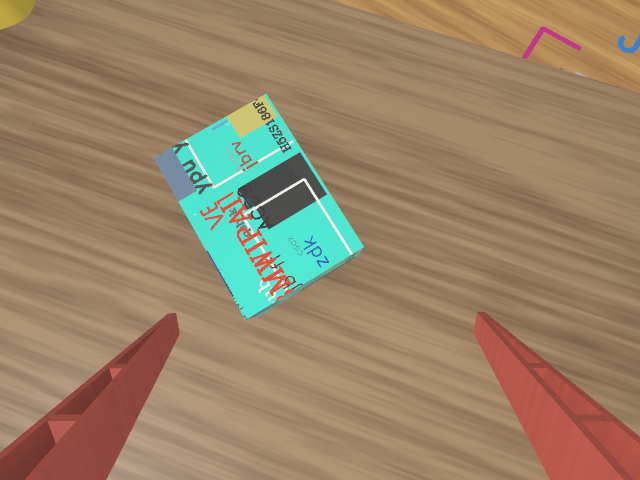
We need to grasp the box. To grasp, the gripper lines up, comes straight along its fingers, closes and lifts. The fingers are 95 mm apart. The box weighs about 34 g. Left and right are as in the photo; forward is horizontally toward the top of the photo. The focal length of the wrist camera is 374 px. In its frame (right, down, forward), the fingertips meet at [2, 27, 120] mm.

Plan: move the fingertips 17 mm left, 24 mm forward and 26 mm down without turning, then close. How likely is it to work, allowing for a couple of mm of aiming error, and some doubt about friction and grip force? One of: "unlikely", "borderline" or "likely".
borderline
